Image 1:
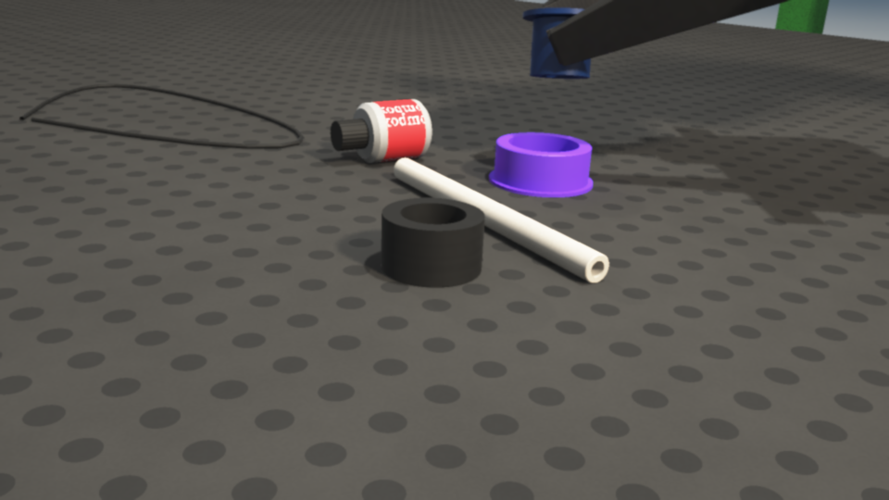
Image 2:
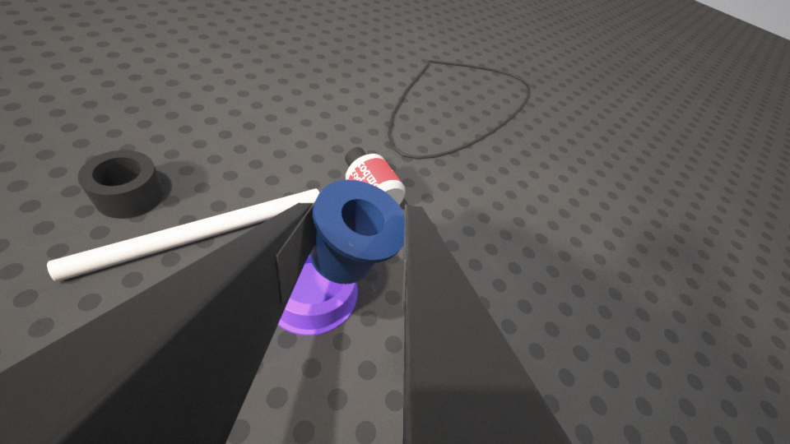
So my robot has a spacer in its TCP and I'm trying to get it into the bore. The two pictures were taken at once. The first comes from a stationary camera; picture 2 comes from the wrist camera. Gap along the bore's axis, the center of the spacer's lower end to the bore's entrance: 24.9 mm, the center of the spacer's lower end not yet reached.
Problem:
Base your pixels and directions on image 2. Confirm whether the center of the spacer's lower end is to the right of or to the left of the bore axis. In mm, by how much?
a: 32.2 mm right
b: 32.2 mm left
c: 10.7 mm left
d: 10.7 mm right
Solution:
d
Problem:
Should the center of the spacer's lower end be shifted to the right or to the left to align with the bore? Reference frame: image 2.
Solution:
left
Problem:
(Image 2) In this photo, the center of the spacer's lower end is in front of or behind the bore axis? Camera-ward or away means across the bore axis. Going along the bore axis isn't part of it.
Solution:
in front
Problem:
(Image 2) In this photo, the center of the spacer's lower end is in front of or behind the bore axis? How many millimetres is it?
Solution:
6.1 mm in front
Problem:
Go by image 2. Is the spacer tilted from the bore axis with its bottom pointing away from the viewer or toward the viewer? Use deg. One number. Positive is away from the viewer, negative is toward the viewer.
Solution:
1
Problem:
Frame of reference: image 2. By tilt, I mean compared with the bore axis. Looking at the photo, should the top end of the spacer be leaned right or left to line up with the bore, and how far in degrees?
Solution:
Left, 13°
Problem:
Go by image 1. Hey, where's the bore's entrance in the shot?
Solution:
(543, 143)
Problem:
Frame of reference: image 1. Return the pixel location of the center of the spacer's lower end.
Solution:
(559, 76)
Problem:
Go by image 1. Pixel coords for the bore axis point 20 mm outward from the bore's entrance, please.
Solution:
(548, 93)
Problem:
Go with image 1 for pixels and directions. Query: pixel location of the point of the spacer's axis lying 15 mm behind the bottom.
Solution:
(562, 38)
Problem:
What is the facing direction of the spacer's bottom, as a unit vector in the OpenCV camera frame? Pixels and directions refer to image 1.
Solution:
[-0.04, 0.99, 0.14]
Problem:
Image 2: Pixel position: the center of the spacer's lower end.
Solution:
(341, 255)
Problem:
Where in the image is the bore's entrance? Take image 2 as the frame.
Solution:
(312, 273)
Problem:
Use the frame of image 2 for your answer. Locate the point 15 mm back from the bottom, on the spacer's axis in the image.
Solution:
(354, 233)
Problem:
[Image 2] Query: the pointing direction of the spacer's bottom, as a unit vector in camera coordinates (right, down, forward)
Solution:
[-0.40, 0.58, 0.71]
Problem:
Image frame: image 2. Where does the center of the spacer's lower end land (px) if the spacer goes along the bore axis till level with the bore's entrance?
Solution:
(337, 287)
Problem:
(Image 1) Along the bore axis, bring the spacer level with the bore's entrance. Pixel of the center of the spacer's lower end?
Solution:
(553, 137)
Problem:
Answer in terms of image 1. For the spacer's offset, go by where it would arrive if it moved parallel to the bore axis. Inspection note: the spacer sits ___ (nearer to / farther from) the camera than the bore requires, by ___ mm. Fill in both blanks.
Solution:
Farther from, 11.7 mm
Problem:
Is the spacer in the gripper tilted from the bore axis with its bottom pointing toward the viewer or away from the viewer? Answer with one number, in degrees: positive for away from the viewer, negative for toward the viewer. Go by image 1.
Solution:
-13
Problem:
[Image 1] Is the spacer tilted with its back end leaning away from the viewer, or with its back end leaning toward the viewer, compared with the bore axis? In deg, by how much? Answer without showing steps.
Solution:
13° away
